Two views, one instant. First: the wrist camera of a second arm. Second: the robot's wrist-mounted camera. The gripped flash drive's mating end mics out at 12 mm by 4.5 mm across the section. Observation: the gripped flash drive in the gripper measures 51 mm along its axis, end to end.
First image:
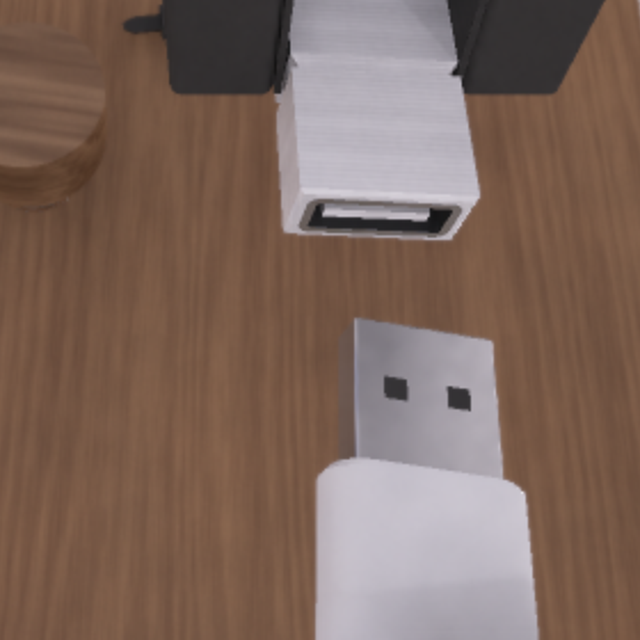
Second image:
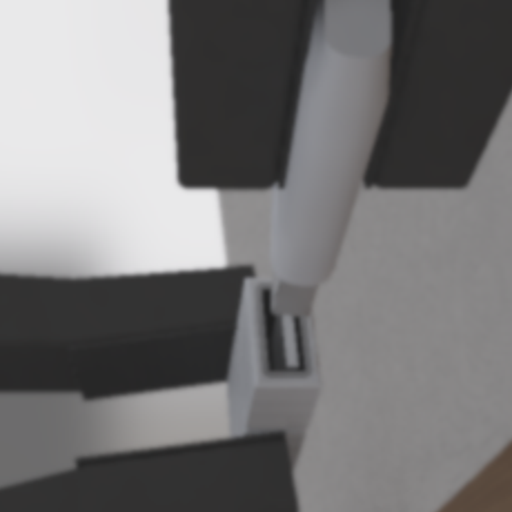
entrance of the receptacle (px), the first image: (379, 218)
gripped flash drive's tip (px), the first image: (414, 337)
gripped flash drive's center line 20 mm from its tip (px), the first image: (425, 588)
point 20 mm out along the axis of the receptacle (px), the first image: (404, 441)
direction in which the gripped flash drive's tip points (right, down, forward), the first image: [0.09, -0.82, 0.57]
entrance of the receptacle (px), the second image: (282, 329)
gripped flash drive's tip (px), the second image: (290, 271)
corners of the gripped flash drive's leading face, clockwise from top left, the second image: (273, 227), (309, 229), (309, 318), (271, 315)
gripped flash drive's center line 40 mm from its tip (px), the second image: (338, 75)
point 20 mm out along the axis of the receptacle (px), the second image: (303, 244)
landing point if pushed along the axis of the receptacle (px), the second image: (280, 316)
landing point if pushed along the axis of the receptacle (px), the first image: (399, 218)

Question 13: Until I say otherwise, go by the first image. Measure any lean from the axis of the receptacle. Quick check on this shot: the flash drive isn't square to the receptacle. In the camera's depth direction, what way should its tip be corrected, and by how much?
Toward the camera, 3°

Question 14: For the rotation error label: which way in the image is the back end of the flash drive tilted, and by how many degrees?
Left, 4°

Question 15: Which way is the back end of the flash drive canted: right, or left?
It's canted left.

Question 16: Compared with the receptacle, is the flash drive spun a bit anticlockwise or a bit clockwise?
clockwise

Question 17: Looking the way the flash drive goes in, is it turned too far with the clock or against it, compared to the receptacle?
With it

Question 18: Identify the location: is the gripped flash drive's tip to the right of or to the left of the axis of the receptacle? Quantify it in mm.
right, 1.8 mm

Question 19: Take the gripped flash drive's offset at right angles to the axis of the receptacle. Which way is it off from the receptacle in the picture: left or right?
Right

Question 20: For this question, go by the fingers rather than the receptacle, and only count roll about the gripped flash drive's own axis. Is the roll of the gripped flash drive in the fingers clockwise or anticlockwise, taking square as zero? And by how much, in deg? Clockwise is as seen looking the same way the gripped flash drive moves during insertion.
clockwise, 6 deg

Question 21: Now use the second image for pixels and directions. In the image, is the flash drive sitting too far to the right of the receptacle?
No

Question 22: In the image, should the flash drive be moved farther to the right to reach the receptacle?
Yes
